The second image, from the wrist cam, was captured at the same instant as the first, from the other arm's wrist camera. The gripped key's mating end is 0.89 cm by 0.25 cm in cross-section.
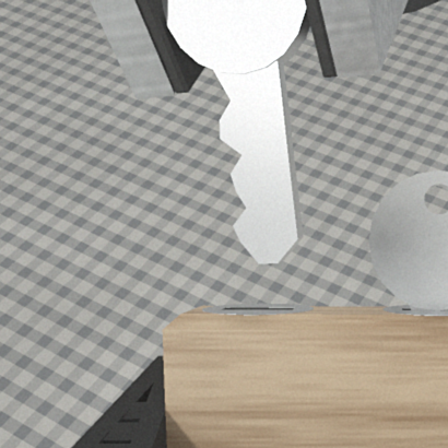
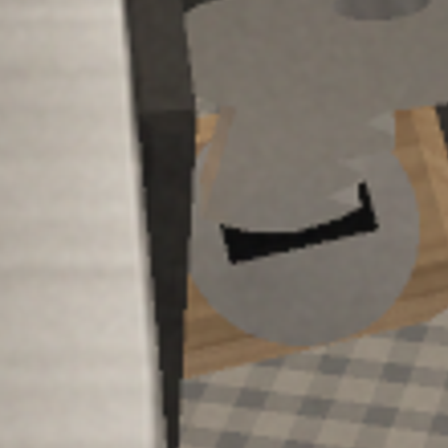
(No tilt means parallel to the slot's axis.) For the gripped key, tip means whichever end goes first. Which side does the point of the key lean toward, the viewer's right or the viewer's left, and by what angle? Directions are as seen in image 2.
The viewer's left, 4°
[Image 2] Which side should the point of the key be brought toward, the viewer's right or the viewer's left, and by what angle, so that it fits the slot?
The viewer's right, 4°
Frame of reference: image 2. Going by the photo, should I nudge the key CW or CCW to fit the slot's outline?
Nudge it 12° CCW.
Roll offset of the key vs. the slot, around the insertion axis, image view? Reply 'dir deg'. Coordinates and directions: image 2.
cw 12
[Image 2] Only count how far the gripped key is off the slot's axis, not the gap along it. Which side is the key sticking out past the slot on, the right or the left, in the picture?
left
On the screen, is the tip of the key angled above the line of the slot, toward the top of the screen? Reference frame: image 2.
No
